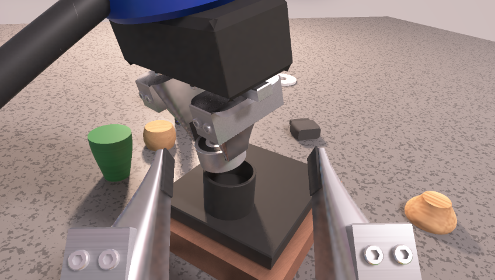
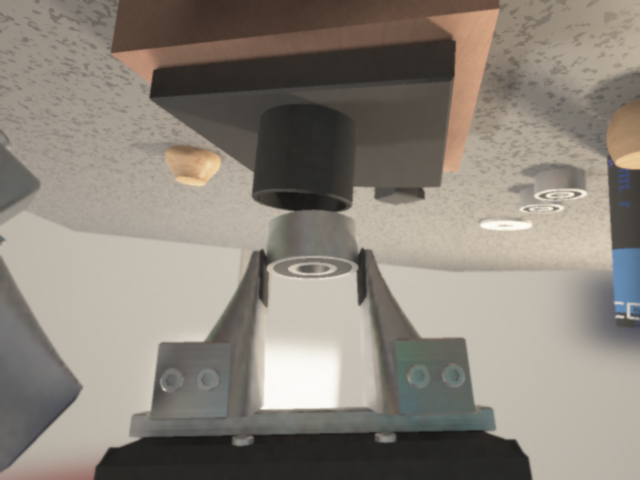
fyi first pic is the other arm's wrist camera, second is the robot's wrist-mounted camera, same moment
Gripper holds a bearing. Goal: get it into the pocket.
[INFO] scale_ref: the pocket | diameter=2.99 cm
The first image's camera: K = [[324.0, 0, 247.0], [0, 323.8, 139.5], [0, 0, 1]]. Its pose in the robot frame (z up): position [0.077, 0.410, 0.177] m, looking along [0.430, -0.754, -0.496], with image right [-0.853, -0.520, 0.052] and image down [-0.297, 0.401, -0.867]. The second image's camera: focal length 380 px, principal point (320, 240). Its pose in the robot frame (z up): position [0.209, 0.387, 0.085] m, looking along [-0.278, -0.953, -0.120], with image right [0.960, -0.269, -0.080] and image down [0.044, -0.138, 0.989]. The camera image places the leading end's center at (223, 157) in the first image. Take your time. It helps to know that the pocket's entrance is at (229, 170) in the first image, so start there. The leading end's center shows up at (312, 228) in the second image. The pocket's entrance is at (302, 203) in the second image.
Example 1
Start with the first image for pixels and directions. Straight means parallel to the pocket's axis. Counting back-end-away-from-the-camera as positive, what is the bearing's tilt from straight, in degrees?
-3.9 degrees
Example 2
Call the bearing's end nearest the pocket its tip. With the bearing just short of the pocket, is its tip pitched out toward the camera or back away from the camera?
Back away from the camera
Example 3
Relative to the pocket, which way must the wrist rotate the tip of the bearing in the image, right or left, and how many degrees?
Left, 12.9 degrees
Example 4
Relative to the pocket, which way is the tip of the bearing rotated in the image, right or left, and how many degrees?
Right, 12.9 degrees
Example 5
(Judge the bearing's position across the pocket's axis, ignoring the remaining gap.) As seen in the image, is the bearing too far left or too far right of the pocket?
Too far left
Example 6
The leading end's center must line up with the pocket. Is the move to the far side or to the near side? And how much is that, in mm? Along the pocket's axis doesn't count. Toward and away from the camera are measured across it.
2 mm to the near side
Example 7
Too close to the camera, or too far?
Too far.
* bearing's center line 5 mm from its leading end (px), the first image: (221, 151)
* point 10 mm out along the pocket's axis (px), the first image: (230, 156)
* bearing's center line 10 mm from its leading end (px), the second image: (312, 257)
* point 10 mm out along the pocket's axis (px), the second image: (299, 232)
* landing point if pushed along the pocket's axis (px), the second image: (314, 202)
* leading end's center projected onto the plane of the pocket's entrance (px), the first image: (222, 168)
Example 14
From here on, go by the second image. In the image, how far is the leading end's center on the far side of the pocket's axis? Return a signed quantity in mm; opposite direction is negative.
-2
